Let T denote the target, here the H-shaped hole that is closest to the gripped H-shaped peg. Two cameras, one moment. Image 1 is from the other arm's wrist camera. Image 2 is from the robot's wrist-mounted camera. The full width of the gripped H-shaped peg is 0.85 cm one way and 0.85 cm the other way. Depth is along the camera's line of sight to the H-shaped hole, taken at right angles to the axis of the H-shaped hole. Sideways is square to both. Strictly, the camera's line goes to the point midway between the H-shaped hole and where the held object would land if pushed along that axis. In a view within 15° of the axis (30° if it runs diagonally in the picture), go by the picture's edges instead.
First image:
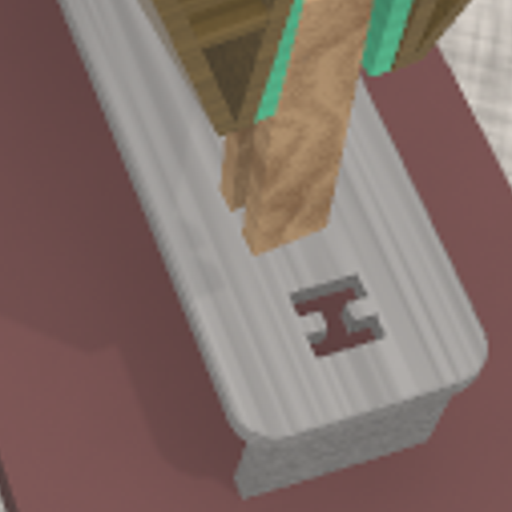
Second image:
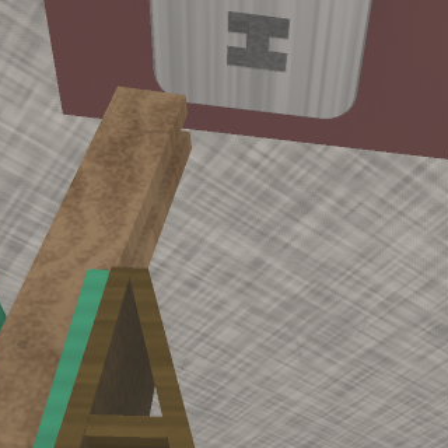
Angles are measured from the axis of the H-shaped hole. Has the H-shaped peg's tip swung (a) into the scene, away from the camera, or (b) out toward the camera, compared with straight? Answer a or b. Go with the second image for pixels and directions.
b
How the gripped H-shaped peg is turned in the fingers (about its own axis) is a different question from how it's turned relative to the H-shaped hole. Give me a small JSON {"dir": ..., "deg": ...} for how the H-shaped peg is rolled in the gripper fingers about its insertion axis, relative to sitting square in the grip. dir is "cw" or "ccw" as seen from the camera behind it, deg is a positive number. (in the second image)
{"dir": "cw", "deg": 2.6}
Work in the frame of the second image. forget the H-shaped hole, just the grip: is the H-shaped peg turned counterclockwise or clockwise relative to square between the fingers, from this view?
clockwise
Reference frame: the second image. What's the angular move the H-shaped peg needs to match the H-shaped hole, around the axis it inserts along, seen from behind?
3.7 degrees clockwise
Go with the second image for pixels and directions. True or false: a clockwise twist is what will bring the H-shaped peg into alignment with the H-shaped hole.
True
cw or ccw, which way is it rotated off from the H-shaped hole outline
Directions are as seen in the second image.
ccw
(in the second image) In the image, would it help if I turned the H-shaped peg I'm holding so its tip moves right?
No
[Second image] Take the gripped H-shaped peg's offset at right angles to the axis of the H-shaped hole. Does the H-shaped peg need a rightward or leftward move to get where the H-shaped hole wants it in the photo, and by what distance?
Rightward, 11.2 mm
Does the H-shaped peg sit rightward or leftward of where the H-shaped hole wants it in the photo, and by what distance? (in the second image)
Leftward, 11.2 mm
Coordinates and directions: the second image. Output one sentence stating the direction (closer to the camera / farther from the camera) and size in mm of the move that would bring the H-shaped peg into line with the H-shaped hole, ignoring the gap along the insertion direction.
Move it 1.3 mm farther from the camera.
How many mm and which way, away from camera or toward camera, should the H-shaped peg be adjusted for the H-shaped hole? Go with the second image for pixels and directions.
1.3 mm away from the camera.
